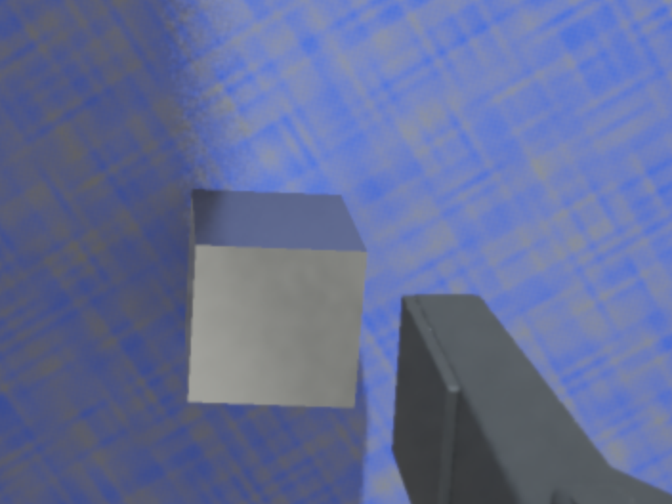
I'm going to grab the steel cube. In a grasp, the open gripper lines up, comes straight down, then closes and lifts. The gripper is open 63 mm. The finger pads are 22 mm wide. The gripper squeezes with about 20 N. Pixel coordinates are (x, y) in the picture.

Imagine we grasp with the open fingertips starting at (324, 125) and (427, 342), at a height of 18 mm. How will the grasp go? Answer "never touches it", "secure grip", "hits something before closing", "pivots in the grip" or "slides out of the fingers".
slides out of the fingers
